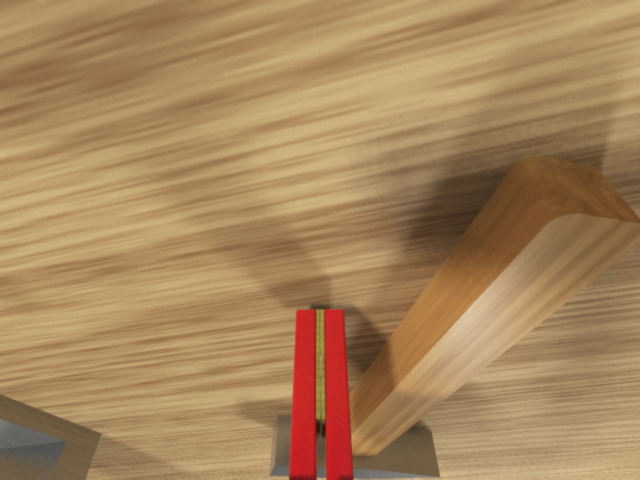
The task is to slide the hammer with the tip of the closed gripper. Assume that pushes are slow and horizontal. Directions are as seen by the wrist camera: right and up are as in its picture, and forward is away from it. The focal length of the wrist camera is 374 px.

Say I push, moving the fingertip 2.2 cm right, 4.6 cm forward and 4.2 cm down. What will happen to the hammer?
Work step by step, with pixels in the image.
The push goes from (320, 323) to (370, 396).
In the image, it goes mostly down.
The center of mass is at (347, 442). Projected to the push's height, it's at (346, 430).
The push's line passes right of the center of mass.
Pushing down, right of the center of mass, turns it clockwise.
Answer: It slides, and turns clockwise by about 15° (seen from above).

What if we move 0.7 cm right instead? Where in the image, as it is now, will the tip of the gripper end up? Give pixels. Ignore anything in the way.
(344, 323)

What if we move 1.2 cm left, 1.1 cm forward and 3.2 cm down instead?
(285, 410)
